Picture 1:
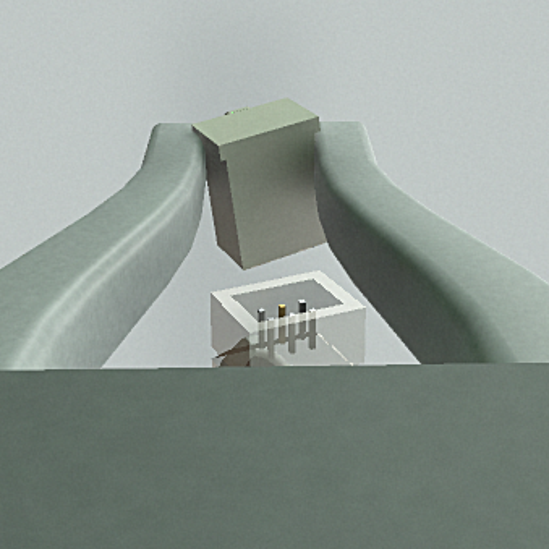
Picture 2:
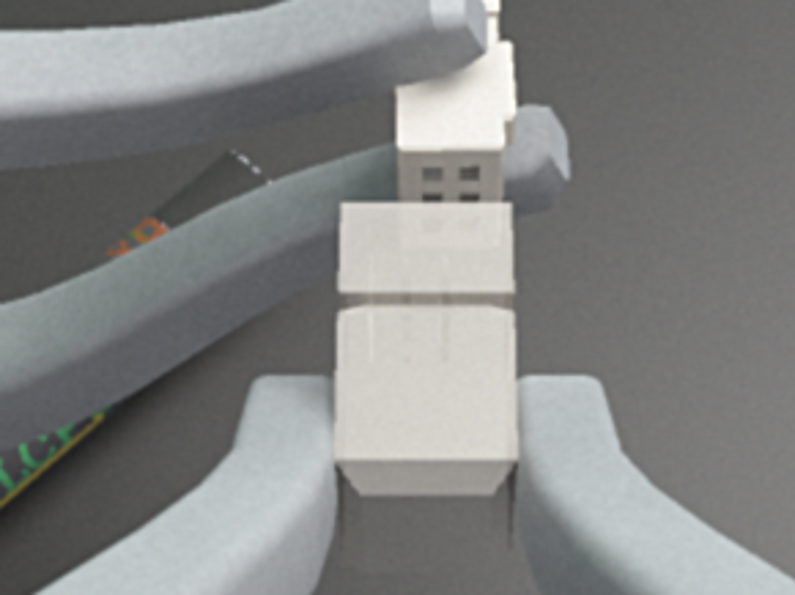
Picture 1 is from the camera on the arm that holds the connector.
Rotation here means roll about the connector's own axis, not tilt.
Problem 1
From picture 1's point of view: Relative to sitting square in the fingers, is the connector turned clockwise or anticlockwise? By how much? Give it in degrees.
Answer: 24 deg anticlockwise
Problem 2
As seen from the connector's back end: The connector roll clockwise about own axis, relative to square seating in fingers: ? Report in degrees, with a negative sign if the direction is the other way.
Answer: -24
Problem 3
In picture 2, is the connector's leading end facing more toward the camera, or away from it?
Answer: toward
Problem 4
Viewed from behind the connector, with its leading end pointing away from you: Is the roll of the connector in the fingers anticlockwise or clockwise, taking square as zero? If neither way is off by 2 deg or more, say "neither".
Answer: anticlockwise
